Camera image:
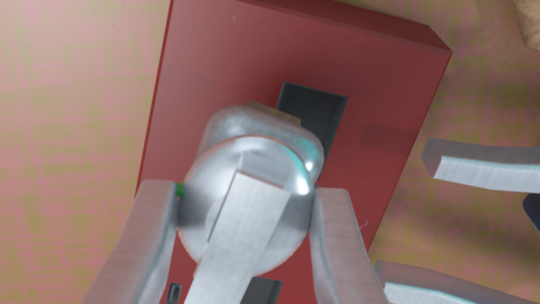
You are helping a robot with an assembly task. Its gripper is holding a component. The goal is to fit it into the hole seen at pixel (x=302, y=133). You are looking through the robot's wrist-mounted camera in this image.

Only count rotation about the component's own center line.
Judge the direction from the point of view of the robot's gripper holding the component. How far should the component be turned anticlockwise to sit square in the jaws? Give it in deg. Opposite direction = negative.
17
